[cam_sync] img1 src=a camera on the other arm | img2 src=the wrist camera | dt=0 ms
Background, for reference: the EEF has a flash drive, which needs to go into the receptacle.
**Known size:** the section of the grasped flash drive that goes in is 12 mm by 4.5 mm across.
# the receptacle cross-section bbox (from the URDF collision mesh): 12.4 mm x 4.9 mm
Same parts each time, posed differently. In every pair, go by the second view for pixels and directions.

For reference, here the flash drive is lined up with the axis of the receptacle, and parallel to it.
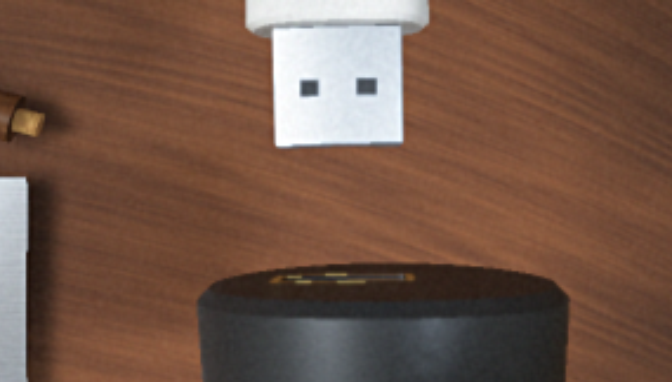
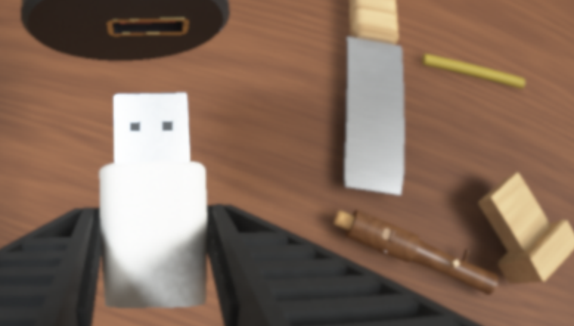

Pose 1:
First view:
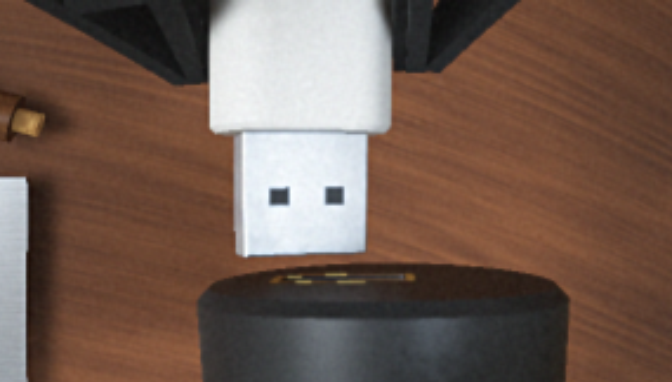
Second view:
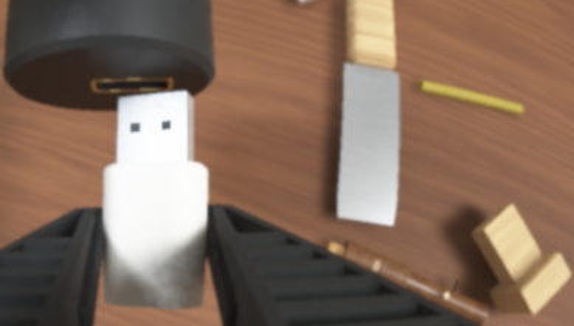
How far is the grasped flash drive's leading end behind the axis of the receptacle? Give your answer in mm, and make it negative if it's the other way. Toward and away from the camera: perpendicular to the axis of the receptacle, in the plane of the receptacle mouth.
-1.5
